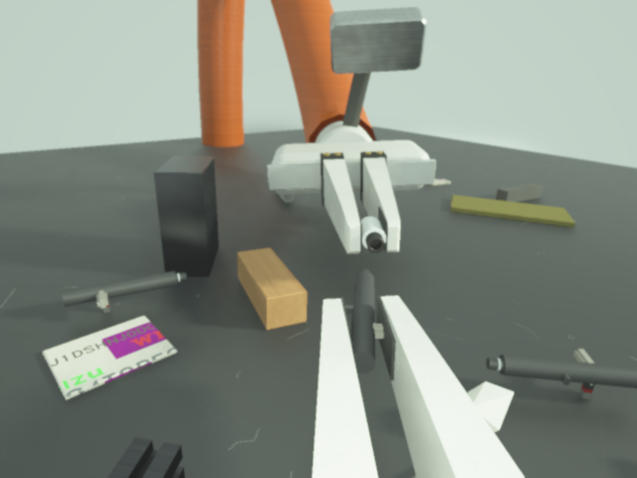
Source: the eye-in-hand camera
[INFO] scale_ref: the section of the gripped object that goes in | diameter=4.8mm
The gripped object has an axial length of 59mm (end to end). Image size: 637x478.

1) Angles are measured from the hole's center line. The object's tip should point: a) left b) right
a
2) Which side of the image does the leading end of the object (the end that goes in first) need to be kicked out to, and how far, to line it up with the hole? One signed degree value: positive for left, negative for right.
7.2°
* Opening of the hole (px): (376,245)
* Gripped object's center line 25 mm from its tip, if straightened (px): (372,304)
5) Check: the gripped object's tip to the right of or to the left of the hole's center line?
Left
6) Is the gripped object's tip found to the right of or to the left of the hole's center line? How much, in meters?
0.0086 m left
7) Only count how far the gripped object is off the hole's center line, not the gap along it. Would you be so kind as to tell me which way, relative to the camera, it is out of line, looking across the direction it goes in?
Away from the camera
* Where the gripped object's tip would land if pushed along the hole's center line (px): (359,253)
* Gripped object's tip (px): (364,273)
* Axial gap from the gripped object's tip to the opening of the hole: 0.0200 m
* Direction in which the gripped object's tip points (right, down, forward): [0.12, -0.39, 0.91]
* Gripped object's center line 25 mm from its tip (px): (363,303)
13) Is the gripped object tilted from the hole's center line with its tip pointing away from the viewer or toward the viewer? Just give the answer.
Away
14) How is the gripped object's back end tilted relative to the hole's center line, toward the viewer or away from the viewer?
Toward
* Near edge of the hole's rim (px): (374,240)
